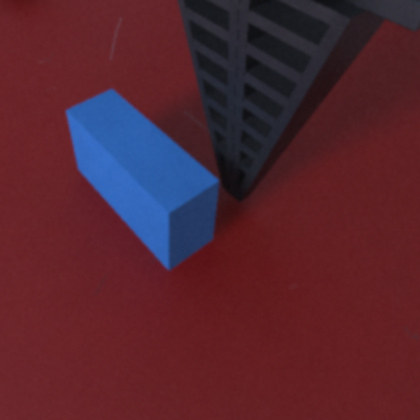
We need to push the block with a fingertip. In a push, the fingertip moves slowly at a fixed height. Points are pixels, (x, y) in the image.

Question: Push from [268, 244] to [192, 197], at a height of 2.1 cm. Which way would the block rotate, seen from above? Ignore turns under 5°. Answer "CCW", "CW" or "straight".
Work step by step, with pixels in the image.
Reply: In the image, it goes mostly left.
The center of mass is at [138, 174]. Projected to the push's height, it's at [138, 165].
The push's line passes through the center of mass.
Pushing left, through the center of mass, slides it with almost no turn.
Answer: straight
